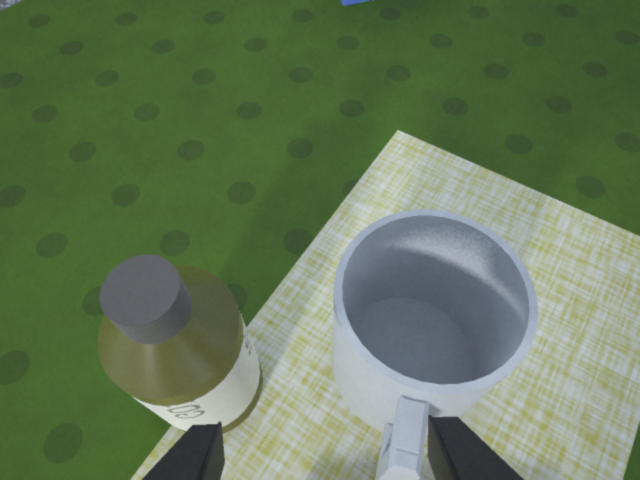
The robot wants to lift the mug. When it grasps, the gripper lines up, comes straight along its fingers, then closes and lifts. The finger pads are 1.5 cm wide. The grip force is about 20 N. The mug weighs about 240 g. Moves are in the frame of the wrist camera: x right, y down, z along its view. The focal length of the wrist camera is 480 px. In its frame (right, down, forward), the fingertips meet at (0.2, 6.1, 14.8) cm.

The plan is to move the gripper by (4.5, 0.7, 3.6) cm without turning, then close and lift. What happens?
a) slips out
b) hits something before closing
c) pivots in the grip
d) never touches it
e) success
e

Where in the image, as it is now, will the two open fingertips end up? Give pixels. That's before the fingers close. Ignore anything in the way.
(358, 421) and (523, 416)

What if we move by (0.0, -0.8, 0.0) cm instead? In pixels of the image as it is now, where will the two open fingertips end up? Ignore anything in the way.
(223, 417) and (427, 411)

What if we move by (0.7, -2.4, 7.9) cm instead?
(271, 321) and (404, 317)
